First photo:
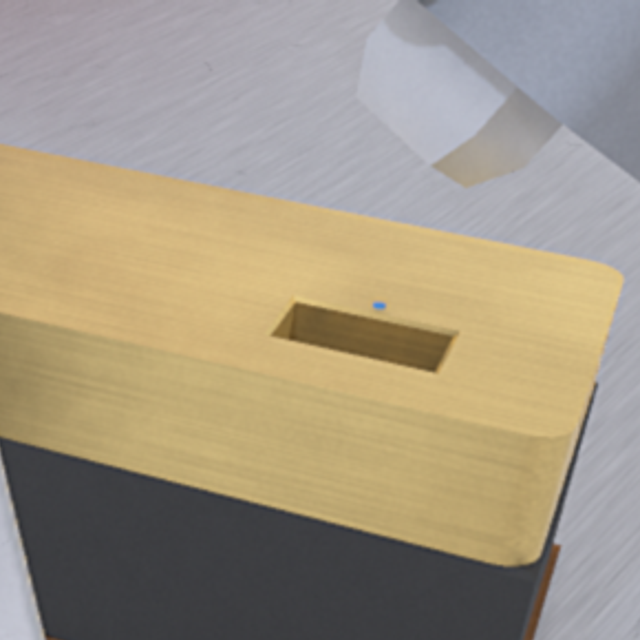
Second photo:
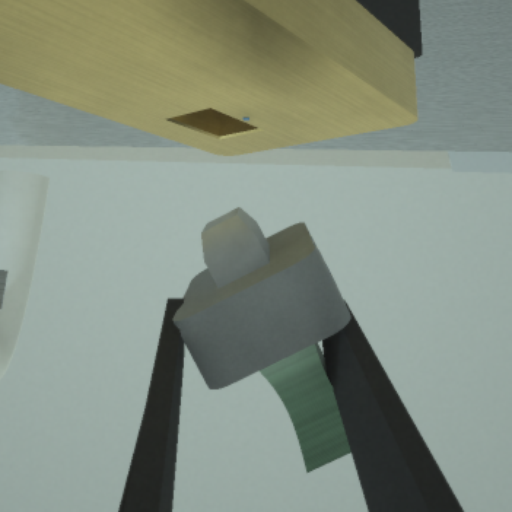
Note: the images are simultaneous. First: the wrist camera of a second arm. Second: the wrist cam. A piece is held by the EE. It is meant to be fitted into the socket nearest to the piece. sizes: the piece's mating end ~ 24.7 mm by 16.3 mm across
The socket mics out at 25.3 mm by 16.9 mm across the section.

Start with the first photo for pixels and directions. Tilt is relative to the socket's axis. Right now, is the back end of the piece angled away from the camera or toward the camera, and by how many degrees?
Away from the camera, 11 degrees
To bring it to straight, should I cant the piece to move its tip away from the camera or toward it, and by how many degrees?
Tip away from the camera, 11°
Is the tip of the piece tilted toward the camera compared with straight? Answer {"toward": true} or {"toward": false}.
{"toward": true}
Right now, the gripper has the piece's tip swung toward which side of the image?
Left
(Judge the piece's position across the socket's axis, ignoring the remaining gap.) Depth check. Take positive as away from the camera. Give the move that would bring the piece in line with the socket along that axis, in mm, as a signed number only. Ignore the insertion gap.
-2.2
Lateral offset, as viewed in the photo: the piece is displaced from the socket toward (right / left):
Right
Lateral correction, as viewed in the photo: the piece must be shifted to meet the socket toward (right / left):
Left
